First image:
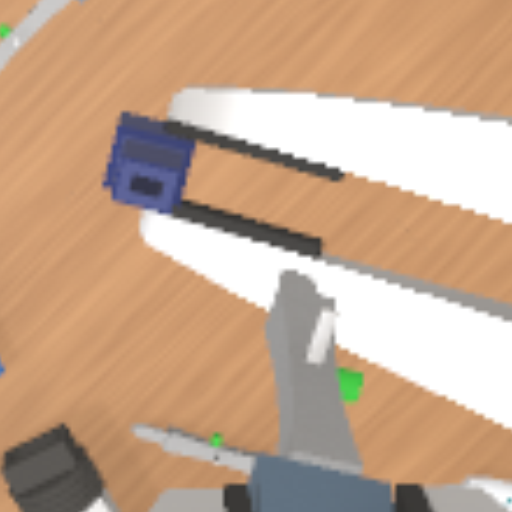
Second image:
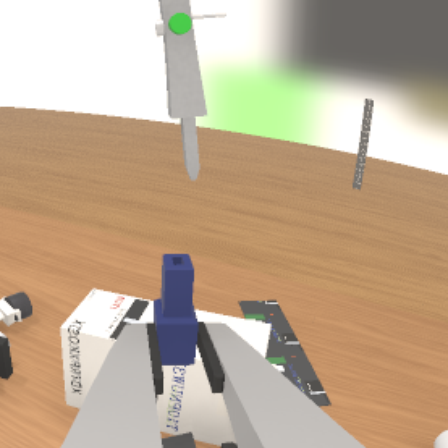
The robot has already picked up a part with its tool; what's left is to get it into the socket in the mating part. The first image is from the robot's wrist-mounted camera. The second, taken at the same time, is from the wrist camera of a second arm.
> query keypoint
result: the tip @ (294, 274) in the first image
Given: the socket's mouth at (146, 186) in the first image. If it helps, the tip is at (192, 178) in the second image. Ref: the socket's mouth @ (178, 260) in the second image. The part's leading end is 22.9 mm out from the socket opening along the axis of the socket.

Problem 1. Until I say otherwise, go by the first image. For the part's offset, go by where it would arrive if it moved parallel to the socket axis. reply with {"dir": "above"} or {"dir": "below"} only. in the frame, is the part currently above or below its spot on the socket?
{"dir": "below"}

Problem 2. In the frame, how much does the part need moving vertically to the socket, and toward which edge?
4.7 mm, toward the top edge

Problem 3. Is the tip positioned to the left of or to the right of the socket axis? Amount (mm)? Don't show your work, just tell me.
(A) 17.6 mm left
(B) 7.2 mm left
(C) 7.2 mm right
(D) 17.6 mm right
D
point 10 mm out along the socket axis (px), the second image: (179, 217)
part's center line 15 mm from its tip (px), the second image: (184, 88)

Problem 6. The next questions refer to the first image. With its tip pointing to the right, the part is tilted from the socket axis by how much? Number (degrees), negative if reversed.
1.4

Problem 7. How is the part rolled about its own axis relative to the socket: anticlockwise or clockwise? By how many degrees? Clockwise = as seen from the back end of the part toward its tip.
Can't tell exactly from this view: somewhere between 29.0° clockwise and 8.0° anticlockwise. I'd look again from closer, or from another side.

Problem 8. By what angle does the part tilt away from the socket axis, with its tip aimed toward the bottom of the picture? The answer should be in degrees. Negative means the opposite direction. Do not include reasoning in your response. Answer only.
-6.6

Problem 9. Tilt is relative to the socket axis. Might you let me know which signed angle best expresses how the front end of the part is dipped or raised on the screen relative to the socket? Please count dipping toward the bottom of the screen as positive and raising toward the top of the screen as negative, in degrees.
-6.6°
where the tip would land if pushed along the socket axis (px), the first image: (281, 223)
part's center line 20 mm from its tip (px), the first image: (303, 352)
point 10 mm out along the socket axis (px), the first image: (143, 205)
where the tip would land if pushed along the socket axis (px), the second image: (186, 301)

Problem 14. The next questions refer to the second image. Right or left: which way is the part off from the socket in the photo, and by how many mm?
Right, 2.1 mm

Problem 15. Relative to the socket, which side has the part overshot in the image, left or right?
Right

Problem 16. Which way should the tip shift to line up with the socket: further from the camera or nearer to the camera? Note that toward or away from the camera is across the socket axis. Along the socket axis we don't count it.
further

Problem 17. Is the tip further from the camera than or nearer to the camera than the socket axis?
nearer
